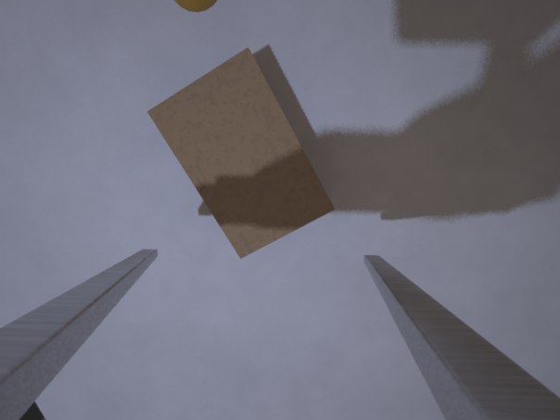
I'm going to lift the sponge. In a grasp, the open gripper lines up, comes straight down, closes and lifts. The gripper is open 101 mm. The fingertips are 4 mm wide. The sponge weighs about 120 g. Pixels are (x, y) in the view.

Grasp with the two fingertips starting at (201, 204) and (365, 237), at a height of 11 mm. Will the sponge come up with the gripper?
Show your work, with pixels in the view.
Way in: clear.
The fingers overlap it by 15 mm from their tips.
They meet a corner or a slope.
That's too steep for friction to hold.
Answer: No.
